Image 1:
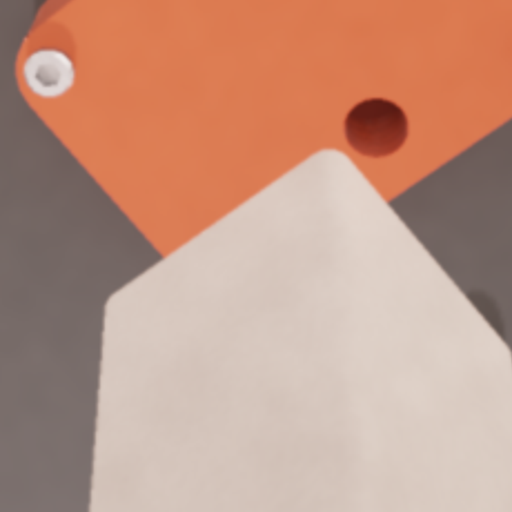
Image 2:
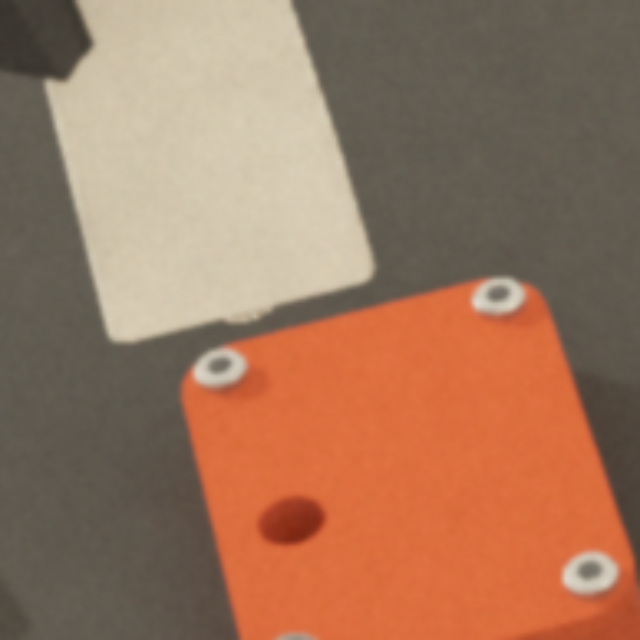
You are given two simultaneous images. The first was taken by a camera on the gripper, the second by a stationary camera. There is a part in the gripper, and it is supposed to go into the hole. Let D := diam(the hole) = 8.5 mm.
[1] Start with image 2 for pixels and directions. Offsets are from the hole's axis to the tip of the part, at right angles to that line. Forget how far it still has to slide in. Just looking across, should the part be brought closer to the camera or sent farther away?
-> closer
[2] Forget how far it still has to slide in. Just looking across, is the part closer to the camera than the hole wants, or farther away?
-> farther away
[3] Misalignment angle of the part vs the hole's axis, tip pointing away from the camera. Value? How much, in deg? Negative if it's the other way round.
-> 0
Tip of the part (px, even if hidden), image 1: (302, 273)
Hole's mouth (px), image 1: (376, 127)
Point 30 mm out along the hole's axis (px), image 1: (401, 246)
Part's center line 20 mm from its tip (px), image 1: (309, 382)
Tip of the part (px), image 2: (244, 301)
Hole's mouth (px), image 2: (291, 520)
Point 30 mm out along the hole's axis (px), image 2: (239, 345)
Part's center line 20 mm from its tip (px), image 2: (208, 176)
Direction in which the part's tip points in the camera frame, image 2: [0.06, 0.68, 0.73]
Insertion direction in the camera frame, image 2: [0.06, 0.67, 0.74]
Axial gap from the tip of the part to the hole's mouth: 26.1 mm
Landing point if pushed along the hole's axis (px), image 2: (289, 453)
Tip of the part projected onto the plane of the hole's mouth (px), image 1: (295, 167)
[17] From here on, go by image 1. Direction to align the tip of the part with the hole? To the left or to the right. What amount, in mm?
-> 11.1 mm right
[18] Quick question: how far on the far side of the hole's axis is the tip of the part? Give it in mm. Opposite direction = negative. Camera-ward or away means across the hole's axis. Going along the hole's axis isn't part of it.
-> +4.5
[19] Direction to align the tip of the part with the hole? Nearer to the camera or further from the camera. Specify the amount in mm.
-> 4.5 mm nearer
